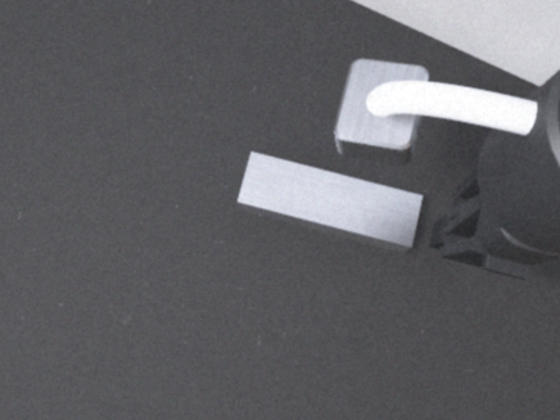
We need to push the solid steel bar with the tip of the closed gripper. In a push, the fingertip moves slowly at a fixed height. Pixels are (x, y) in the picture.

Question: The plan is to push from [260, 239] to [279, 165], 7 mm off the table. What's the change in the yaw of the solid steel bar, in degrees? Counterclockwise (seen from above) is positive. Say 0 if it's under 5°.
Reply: -37

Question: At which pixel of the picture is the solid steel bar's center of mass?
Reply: [327, 202]

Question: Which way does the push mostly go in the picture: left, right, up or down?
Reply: up
